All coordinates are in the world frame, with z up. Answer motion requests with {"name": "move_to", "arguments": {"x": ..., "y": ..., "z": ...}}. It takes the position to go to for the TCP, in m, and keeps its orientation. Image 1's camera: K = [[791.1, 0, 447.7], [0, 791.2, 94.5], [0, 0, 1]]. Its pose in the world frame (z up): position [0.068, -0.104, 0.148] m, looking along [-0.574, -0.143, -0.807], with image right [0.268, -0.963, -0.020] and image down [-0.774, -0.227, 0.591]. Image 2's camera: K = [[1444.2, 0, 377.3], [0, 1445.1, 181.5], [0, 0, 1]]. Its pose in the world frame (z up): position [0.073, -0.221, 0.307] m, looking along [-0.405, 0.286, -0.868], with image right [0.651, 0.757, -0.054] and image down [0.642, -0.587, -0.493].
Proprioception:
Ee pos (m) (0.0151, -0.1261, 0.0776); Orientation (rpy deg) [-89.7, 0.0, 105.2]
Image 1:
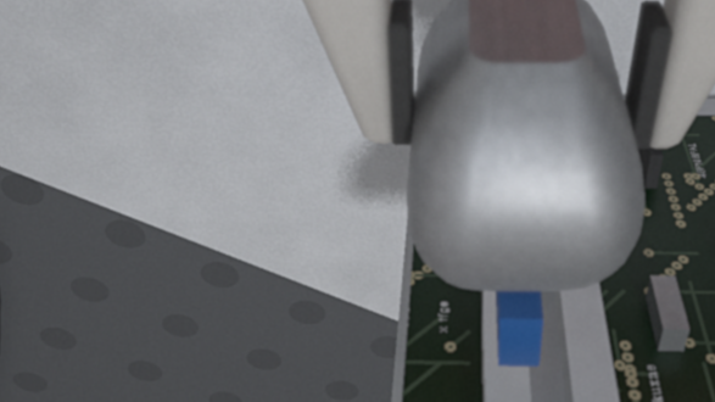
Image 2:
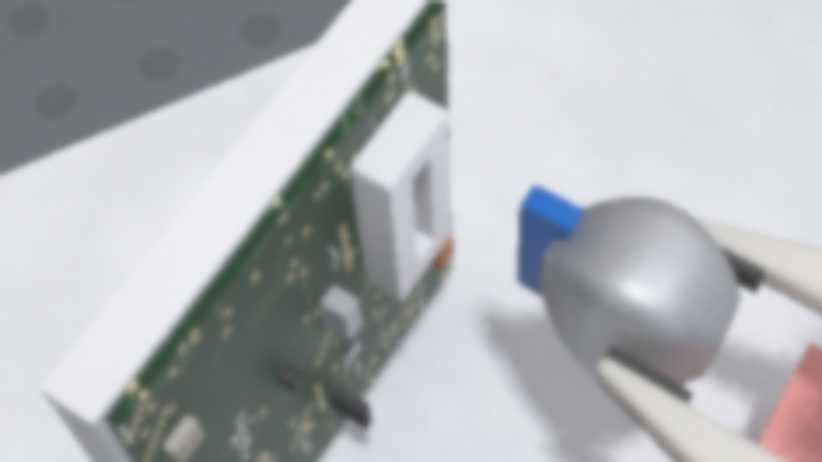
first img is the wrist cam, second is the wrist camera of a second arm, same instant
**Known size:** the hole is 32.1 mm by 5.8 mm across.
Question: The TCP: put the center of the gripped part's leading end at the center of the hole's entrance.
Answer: {"name": "move_to", "arguments": {"x": 0.0001, "y": -0.1364, "z": 0.0785}}
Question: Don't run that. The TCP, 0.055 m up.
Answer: {"name": "move_to", "arguments": {"x": 0.0151, "y": -0.1261, "z": 0.1326}}
